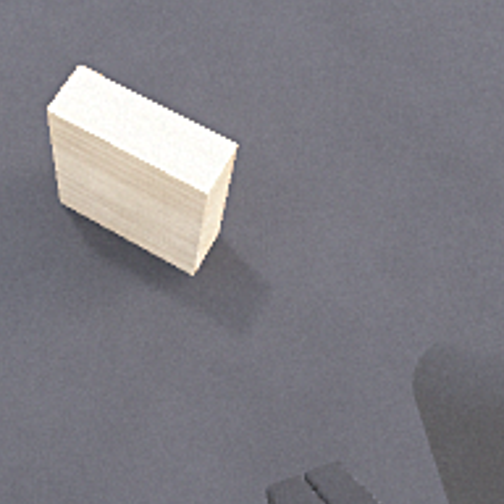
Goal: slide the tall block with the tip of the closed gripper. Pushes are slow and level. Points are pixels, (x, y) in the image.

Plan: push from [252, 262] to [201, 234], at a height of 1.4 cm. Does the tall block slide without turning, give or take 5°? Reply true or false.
true
